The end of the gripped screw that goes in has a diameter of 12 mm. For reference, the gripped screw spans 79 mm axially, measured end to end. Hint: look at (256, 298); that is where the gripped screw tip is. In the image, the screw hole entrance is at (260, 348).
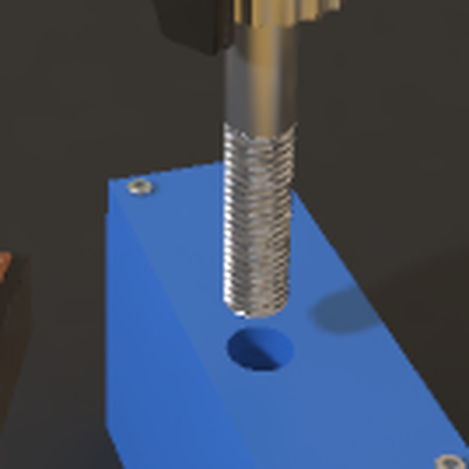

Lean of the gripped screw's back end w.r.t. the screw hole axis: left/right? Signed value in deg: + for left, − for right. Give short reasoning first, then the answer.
Bottom at (256, 298)
50 mm back along its center line: (261, 70)
If it were straight, that would be at (273, 60)
The difference has a component of 10.8 px left
At about 6.12 px/mm, that's 10.8 / 6.12 = 1.8 mm
Its back end leans asin(1.8 / 50) = 2° that way, so its bottom points right
Answer: +2
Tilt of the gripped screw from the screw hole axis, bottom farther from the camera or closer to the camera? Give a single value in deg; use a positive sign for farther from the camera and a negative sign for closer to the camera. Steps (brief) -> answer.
Bottom at (256, 298)
50 mm back along its center line: (261, 70)
If it were straight, that would be at (273, 60)
The difference has a component of 9.6 px closer to the camera
At about 3.12 px/mm, that's 9.6 / 3.12 = 3.1 mm
Its back end leans asin(3.1 / 50) = 4° that way, so its bottom points farther from the camera
Answer: +4
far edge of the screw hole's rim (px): (261, 326)
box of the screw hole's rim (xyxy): [226, 326, 294, 371]
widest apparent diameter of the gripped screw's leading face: 63 px
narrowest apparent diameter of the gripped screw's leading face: 43 px
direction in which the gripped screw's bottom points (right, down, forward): [0.02, 0.80, 0.60]
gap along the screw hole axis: 13.3 mm
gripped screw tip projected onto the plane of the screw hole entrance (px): (251, 353)
